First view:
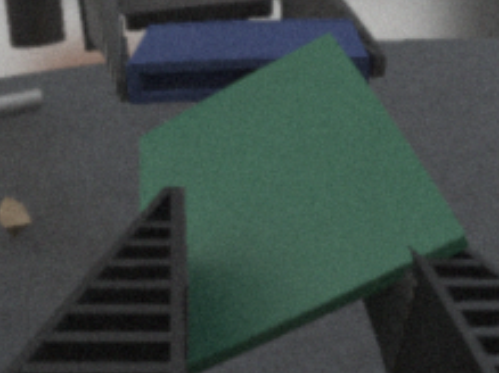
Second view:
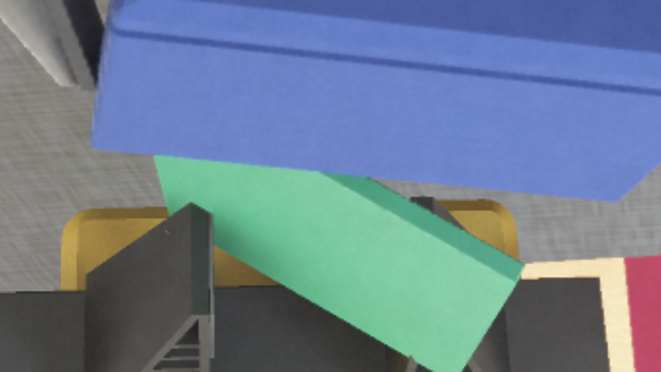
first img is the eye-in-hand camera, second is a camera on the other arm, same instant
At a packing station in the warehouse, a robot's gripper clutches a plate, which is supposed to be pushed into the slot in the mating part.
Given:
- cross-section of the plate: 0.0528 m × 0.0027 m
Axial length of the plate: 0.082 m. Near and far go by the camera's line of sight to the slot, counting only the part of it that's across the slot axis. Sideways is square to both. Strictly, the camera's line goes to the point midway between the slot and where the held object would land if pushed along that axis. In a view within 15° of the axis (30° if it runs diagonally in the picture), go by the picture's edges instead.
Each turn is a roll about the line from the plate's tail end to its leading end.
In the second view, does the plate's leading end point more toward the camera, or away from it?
Toward

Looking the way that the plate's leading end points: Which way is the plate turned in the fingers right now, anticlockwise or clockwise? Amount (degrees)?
Anticlockwise, 31.7 degrees

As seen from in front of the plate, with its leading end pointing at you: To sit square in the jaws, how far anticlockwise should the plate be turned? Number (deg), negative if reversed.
31.7

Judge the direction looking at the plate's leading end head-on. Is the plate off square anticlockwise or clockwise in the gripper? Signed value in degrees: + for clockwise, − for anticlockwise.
31.7
